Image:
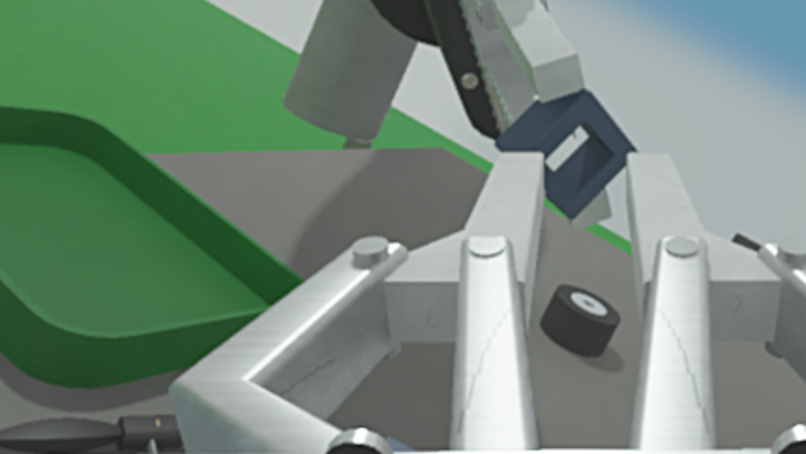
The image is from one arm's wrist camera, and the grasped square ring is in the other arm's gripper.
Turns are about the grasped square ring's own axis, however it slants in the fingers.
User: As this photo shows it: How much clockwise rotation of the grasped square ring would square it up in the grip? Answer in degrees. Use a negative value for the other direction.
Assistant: 23
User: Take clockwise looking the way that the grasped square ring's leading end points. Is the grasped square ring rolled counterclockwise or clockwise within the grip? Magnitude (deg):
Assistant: Clockwise, 23°
